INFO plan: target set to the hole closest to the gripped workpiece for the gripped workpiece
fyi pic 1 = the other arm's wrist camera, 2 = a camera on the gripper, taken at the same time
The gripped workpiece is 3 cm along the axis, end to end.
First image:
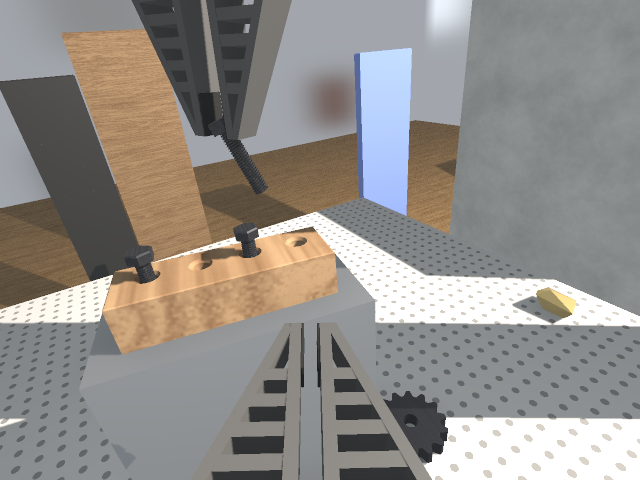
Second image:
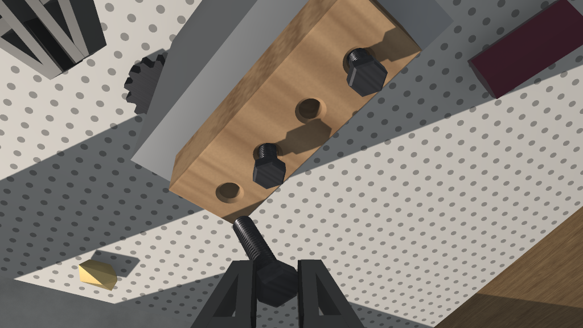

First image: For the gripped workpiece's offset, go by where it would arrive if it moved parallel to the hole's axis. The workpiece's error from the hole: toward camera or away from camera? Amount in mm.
Toward camera, 5 mm.
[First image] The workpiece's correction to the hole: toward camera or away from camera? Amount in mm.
Away from camera, 5 mm.
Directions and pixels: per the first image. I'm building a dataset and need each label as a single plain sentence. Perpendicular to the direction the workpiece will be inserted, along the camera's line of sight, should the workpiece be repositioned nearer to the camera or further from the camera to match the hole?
It should be repositioned further from the camera.
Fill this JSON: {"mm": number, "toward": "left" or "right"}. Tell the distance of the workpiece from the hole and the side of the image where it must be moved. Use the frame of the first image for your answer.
{"mm": 11, "toward": "right"}
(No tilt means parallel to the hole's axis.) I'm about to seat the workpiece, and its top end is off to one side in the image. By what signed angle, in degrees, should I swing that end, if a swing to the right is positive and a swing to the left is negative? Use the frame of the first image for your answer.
21°
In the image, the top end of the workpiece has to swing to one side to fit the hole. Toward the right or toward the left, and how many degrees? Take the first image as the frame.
Toward the right, 21°
